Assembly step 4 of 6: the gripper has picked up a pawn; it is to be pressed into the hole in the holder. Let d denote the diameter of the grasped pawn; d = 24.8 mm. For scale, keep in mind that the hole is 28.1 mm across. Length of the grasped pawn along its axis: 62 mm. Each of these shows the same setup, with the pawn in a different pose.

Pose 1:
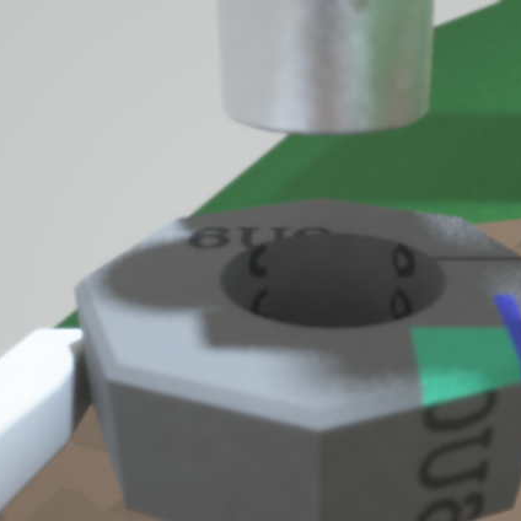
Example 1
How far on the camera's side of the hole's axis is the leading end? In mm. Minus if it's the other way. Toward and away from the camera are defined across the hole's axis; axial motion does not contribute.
-7

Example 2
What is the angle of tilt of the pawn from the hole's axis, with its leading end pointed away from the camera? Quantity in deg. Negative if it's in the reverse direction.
0

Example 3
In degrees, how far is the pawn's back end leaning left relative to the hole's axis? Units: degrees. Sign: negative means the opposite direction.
0
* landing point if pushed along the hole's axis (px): (324, 253)
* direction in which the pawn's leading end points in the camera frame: [0.00, 0.88, 0.48]

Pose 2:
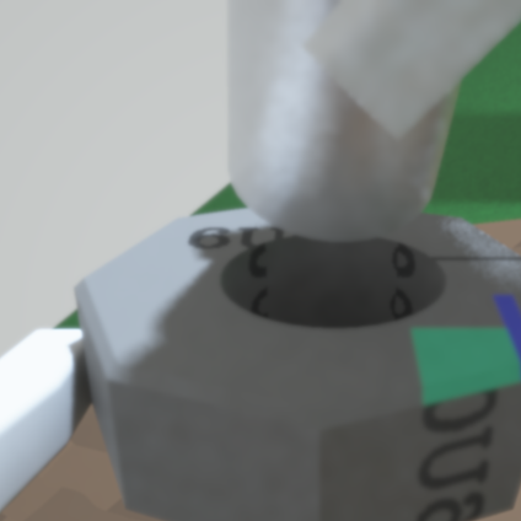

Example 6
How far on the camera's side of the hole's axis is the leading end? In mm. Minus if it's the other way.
-2

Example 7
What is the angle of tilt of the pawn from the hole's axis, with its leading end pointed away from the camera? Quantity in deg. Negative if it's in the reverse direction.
24

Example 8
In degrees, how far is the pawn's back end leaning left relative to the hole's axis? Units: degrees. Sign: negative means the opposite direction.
-5
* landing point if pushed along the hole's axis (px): (330, 267)
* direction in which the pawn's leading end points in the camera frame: [-0.08, 0.61, 0.79]

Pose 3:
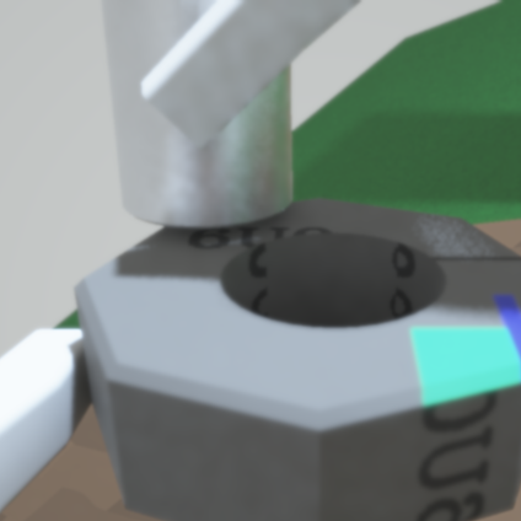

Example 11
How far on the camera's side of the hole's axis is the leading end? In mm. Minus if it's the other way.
-24

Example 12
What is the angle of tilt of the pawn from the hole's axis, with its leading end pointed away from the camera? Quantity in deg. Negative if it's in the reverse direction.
-2

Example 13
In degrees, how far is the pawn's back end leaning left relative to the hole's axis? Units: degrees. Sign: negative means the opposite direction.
0
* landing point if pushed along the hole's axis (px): (209, 211)
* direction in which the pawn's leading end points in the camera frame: [0.00, 0.90, 0.44]

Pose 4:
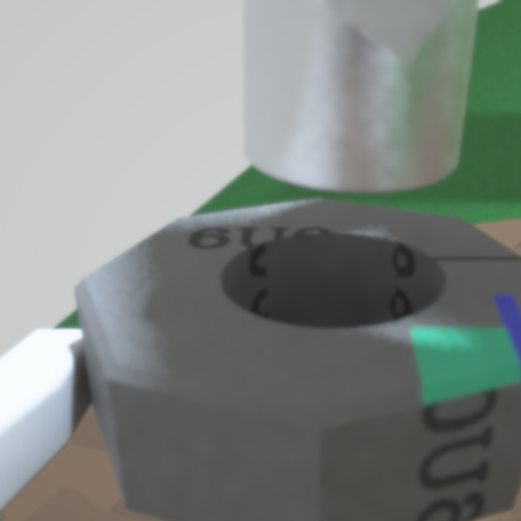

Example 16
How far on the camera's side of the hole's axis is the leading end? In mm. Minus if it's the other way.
0

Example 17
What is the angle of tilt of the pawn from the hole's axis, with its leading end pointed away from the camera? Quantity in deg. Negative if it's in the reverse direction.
2

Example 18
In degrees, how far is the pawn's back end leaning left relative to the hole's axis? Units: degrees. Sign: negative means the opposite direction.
-2
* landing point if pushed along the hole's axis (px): (348, 274)
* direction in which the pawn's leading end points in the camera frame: [-0.04, 0.86, 0.51]

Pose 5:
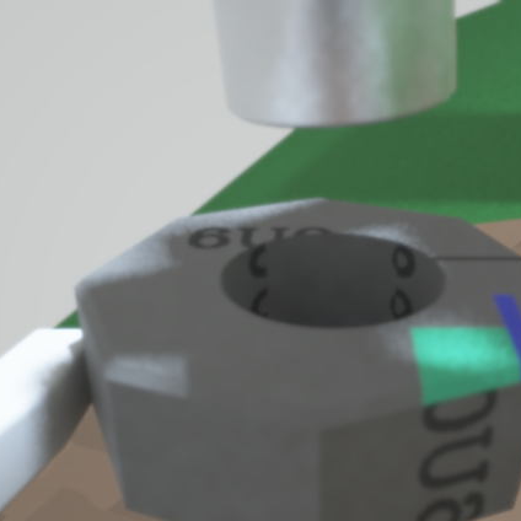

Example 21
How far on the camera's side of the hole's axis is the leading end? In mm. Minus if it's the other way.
3

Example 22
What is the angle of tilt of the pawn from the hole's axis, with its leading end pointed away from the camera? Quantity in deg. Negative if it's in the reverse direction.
1

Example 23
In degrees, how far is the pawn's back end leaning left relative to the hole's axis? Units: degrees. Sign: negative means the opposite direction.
5
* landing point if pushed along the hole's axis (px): (338, 284)
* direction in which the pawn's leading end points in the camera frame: [0.09, 0.87, 0.49]

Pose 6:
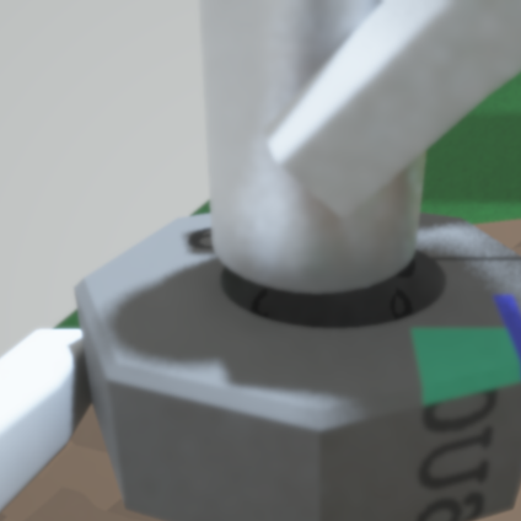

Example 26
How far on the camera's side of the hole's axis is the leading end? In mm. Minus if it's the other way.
0

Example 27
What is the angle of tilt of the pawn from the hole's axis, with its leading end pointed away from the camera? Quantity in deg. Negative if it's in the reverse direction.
7

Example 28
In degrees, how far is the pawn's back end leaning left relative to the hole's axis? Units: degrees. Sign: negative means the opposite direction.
-1
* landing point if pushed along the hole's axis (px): (314, 274)
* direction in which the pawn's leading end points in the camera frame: [-0.02, 0.81, 0.58]

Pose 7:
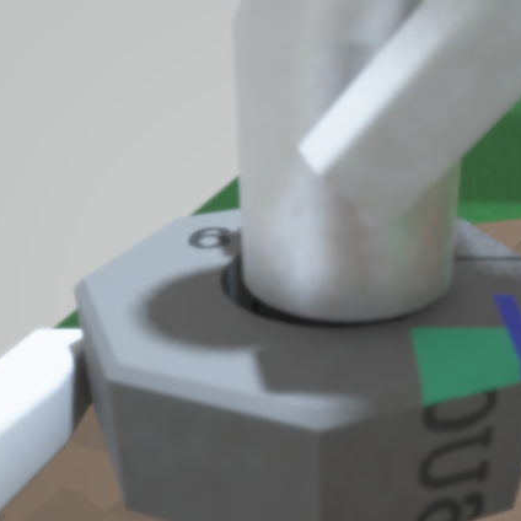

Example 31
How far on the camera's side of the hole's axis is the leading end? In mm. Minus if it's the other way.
3

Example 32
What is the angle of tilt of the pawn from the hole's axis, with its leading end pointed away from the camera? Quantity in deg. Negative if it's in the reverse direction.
0

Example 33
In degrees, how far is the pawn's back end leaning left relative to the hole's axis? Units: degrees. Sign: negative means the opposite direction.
0
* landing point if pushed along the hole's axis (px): (346, 286)
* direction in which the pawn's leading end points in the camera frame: [0.00, 0.88, 0.48]

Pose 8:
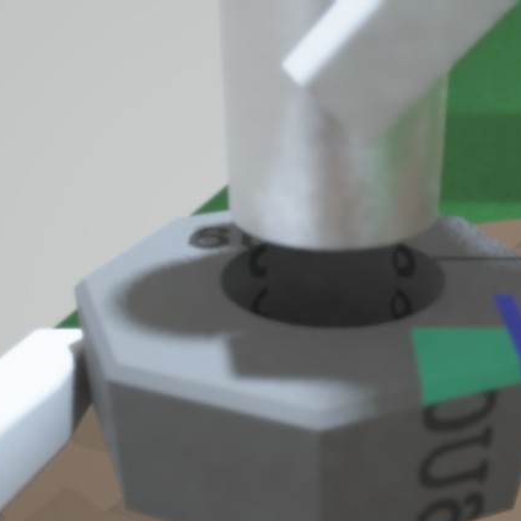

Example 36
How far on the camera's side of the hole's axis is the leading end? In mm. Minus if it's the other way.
0

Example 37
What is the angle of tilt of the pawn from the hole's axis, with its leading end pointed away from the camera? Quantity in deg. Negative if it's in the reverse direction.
0

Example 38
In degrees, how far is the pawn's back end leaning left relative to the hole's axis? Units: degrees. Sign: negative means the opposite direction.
0
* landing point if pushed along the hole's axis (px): (333, 275)
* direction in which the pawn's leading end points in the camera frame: [0.00, 0.88, 0.48]
